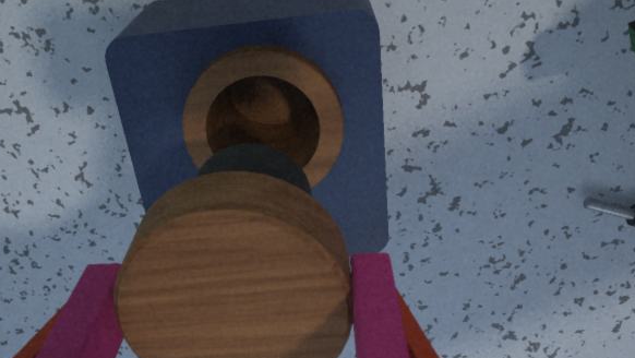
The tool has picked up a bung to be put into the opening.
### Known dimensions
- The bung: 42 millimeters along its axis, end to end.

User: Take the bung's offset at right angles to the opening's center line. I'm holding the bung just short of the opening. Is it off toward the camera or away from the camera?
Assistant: It's off away from the camera.
